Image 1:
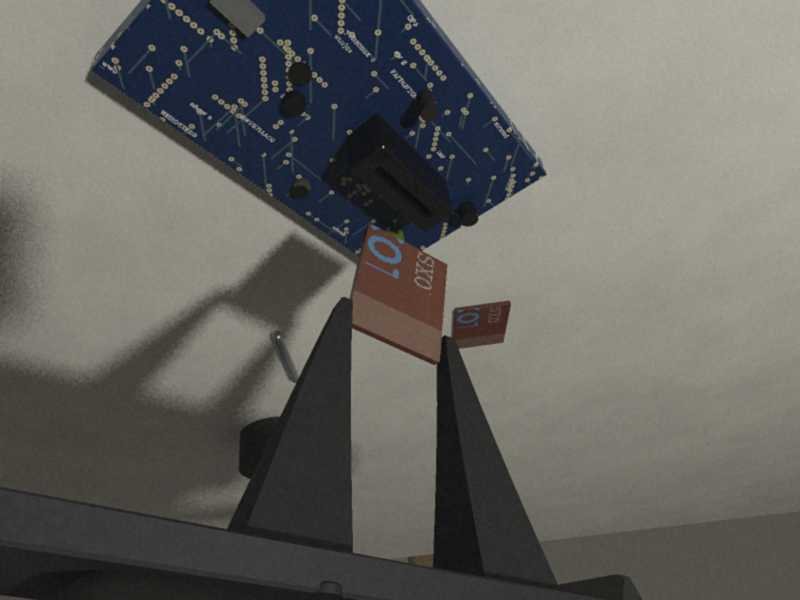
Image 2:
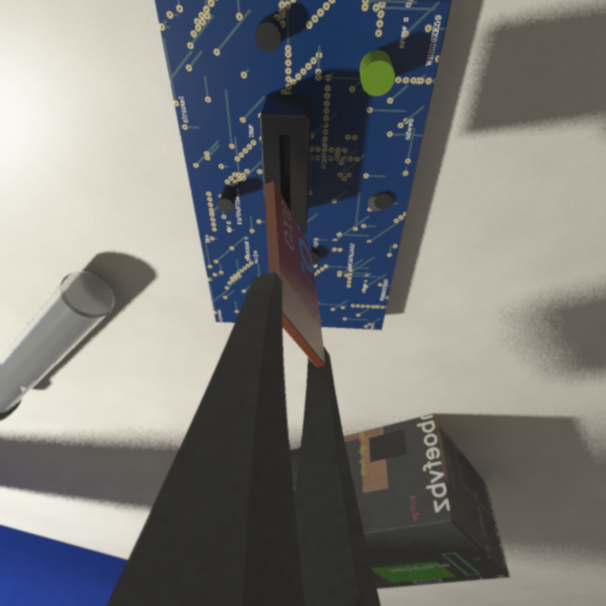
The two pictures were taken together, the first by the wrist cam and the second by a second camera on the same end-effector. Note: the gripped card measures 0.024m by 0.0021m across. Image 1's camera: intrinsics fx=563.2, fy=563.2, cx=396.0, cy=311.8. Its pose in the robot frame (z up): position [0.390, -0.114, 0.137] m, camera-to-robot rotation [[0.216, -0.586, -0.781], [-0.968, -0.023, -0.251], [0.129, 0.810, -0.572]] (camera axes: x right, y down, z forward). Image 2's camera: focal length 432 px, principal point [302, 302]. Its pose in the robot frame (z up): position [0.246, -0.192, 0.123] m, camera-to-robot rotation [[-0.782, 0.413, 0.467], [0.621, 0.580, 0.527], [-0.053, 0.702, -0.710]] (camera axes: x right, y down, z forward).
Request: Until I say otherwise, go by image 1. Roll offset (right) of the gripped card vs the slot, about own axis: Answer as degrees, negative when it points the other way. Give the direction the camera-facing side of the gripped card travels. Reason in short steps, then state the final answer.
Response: Across its leading end, its midline runs from [367, 225] to [445, 266]
Matched to the slot, that would run from [378, 216] to [433, 273]
So it's rolled about 21° left
Answer: -21

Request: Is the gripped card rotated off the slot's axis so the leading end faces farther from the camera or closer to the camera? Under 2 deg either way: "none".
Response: farther

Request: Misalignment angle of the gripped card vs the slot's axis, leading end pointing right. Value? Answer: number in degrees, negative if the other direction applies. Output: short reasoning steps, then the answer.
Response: Leading end at [407, 246]
30 mm back along its center line: [393, 337]
If it were straight, that would be at [425, 343]
The difference has a component of 29.8 px left
At about 4.38 px/mm, that's 29.8 / 4.38 = 6.8 mm
Its tail end leans asin(6.8 / 30) = 13° that way, so its leading end points right
Answer: 13

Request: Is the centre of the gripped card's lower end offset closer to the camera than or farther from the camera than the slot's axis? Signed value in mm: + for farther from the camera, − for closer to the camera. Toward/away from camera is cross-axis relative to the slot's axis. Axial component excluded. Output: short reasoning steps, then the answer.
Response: Image 1: leading end at [407, 246], slot at [405, 193]
Image 2: leading end at [290, 219], slot at [285, 181]
Let g be the gap along the axis, d the offset away from image 1's camera, and s the offset to the right in image 1
s ≈ -2.1 mm
In image 1 it looks 13.2 mm out along the axis: 0.69 g + 0.72 d + 0.01 s = 13.2
In image 2 it looks 8.0 mm out along the axis: 0.49 g - 0.82 d - 0.3 s = 8.0
Solving: g = 17.6 mm, d = 1.5 mm
Answer: 1.5
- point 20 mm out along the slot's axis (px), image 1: [415, 247]
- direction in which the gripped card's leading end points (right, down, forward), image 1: [0.12, -0.76, 0.64]
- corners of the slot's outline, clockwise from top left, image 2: [279, 134], [290, 134], [290, 221], [281, 221]
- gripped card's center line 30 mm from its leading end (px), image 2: [300, 334]
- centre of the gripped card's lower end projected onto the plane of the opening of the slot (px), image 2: [295, 180]
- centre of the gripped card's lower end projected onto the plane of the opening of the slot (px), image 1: [398, 199]
